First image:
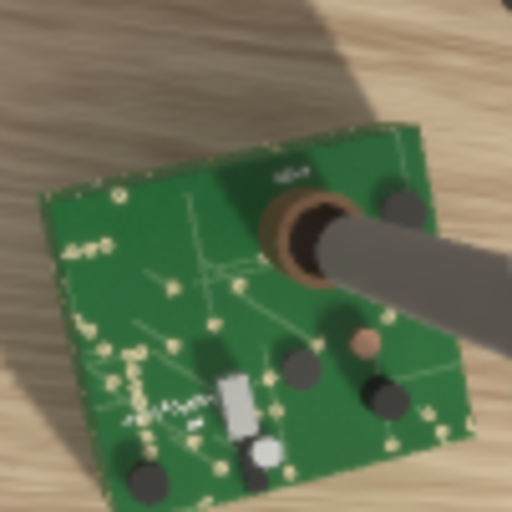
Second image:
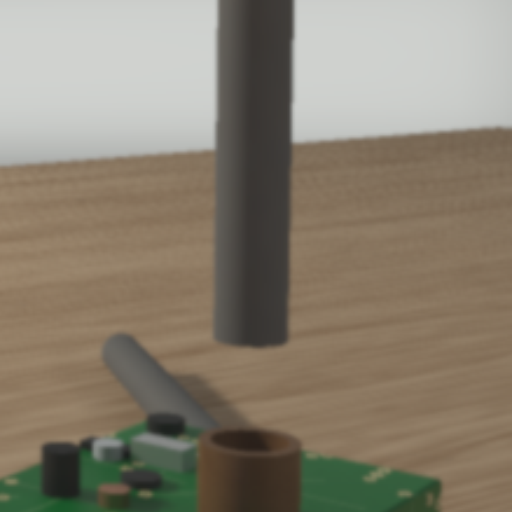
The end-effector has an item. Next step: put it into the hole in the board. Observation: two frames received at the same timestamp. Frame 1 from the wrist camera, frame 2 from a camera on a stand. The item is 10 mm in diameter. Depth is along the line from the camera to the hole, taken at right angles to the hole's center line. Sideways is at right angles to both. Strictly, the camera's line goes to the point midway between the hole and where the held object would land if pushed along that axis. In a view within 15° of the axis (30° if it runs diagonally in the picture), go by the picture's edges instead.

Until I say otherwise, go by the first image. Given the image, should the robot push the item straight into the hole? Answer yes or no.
Yes. It's lined up and straight, so slide it straight in.
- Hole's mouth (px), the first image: (324, 240)
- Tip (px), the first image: (353, 251)
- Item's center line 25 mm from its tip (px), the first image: (412, 272)
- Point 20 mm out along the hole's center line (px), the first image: (365, 254)
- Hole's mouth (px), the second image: (249, 440)
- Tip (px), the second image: (250, 339)
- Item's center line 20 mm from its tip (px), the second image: (252, 196)
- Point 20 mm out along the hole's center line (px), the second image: (252, 299)
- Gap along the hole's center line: 14.4 mm
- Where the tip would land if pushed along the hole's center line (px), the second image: (248, 440)
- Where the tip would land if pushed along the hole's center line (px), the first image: (324, 241)
